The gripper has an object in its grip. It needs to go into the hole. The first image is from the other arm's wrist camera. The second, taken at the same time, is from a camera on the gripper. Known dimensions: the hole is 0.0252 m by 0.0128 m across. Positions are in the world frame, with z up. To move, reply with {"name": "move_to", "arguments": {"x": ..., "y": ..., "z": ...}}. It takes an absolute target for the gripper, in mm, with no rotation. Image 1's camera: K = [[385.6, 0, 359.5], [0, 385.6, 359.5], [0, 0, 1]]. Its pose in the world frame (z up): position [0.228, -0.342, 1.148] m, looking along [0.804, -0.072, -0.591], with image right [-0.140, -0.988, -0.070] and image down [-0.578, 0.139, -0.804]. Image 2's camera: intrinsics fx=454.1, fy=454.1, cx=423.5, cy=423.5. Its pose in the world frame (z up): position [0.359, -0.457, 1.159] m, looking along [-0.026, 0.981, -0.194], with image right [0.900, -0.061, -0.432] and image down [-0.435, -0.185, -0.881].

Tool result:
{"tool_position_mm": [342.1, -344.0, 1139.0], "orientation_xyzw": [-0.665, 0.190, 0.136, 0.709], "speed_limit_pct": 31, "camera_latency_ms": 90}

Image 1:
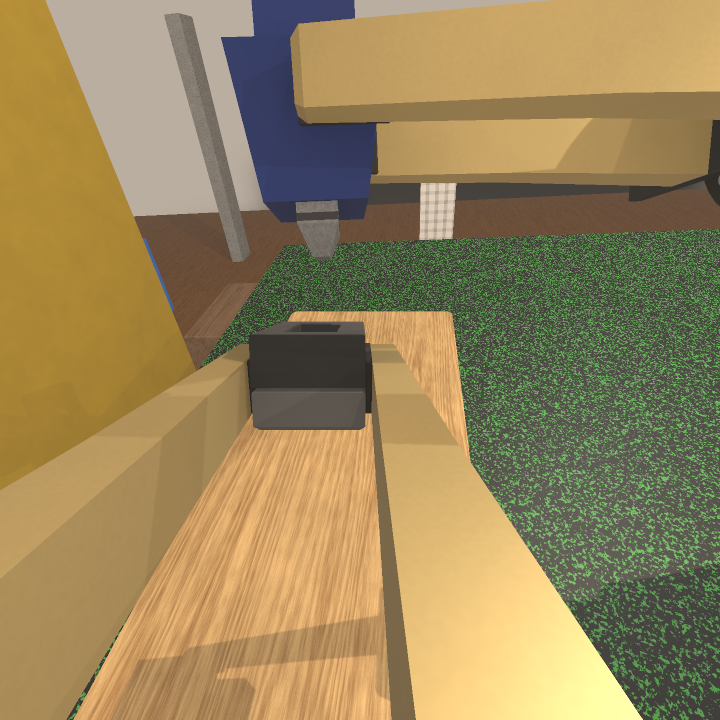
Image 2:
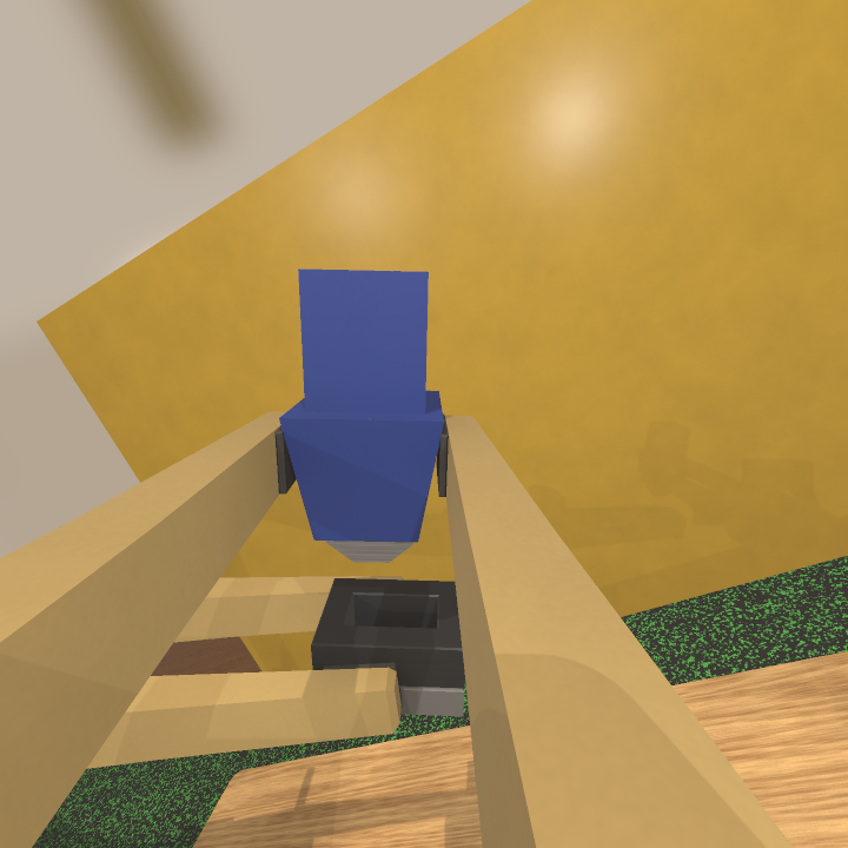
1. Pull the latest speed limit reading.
31%
